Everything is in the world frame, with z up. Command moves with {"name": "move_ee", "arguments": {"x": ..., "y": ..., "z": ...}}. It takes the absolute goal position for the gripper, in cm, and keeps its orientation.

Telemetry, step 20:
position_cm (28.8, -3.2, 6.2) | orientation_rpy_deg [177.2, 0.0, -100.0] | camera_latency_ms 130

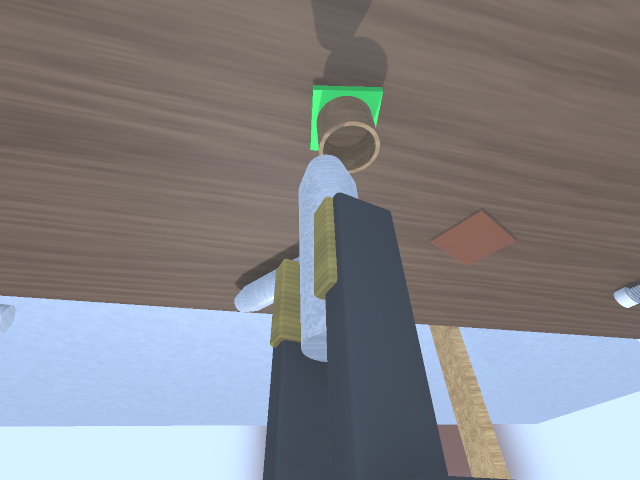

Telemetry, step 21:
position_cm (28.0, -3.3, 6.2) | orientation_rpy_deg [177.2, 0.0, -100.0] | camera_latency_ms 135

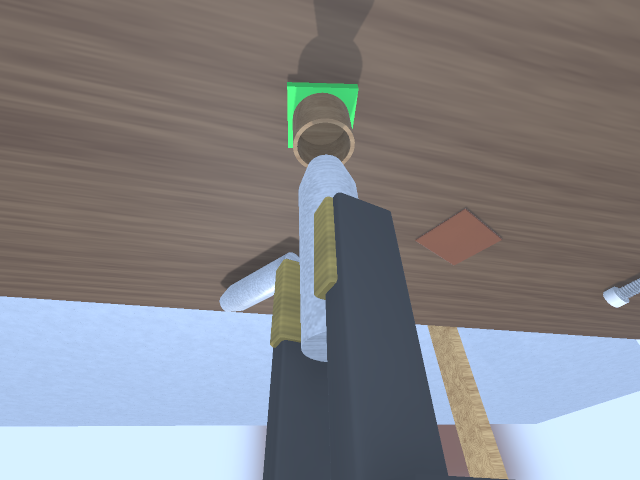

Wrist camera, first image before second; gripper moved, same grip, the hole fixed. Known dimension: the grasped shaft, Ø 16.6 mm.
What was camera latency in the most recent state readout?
135 ms
